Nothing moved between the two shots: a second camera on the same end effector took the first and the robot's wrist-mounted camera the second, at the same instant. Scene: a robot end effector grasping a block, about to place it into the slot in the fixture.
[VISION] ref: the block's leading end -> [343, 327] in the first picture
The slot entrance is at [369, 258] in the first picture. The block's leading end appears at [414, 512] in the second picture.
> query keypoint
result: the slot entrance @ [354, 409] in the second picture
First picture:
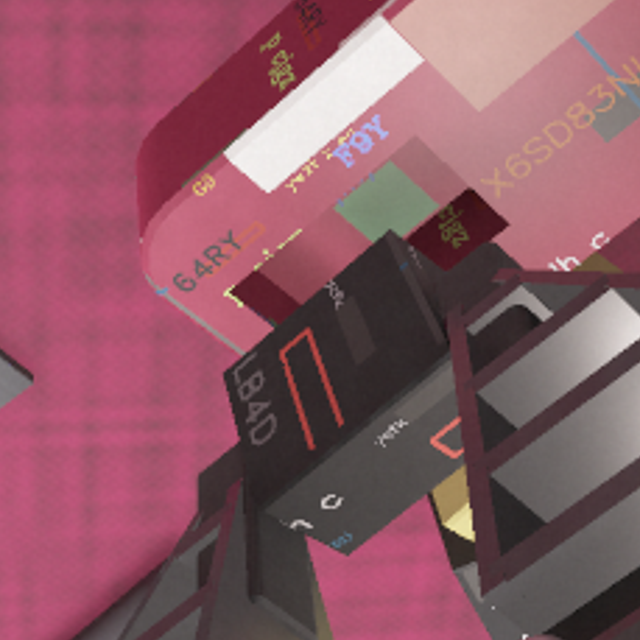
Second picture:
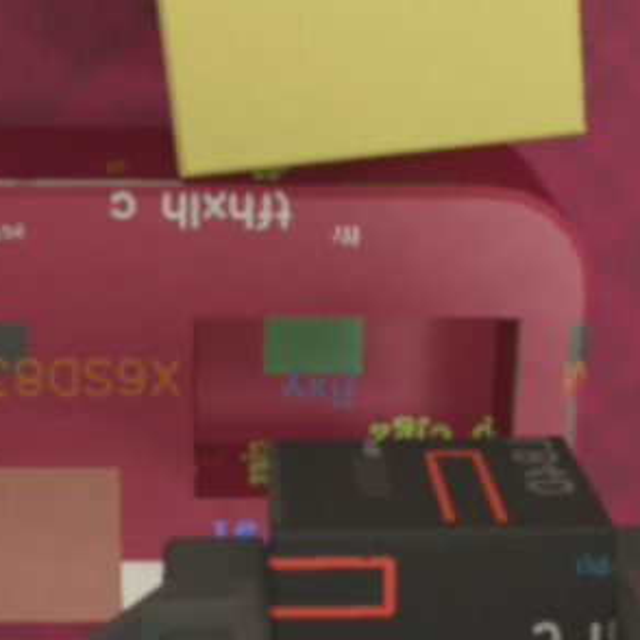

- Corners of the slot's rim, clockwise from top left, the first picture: [227, 292], [415, 134], [510, 224], [327, 370]
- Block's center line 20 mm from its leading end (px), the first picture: [395, 457]
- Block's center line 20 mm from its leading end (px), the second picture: [442, 616]
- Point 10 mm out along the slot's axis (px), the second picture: [363, 457]
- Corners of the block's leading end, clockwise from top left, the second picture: [271, 442], [557, 438], [554, 581], [272, 585]
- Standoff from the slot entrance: 13 mm
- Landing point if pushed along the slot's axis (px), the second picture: [398, 445]
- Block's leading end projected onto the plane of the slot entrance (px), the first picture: [324, 262]
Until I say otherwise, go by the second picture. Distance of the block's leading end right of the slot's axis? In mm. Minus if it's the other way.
4
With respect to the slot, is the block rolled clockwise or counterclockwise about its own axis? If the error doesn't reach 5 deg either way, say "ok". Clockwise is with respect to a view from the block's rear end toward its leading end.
ok
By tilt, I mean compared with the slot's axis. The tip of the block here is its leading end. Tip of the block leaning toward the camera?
No
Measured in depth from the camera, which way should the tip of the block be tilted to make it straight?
Toward the camera
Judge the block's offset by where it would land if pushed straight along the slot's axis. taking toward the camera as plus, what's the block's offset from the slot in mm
-5 mm
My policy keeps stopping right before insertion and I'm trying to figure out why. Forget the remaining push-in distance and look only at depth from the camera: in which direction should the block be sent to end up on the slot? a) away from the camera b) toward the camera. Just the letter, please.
b
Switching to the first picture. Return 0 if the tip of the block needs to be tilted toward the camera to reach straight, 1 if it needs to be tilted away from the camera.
1
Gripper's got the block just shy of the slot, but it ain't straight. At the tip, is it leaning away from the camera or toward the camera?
Toward
